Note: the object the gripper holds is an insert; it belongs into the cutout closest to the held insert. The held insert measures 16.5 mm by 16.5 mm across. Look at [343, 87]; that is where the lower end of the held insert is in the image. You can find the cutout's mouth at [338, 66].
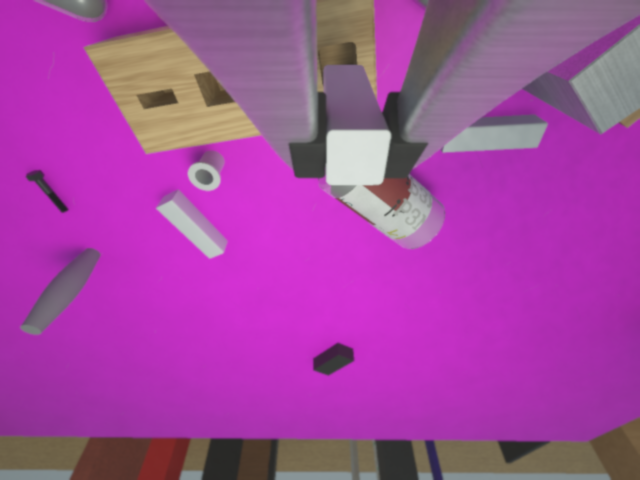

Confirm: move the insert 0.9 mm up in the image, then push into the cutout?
Not yet. Tilt the insert's tail end 2 degrees up in the image, pivoting on its leading end. Roll it 9 degrees counterclockwise, as seen from its tail end. Then make that move, and guide it straight in.
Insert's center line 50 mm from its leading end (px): [353, 141]
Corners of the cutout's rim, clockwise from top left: [317, 48], [355, 40], [358, 83], [323, 89]
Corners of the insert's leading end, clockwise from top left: [323, 65], [364, 65], [360, 107], [323, 107]
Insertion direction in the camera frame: [0.00, -0.67, 0.74]
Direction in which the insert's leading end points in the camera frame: [-0.01, -0.70, 0.72]
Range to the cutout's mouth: 17.4 cm
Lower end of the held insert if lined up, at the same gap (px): [342, 84]
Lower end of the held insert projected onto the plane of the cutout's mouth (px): [339, 68]
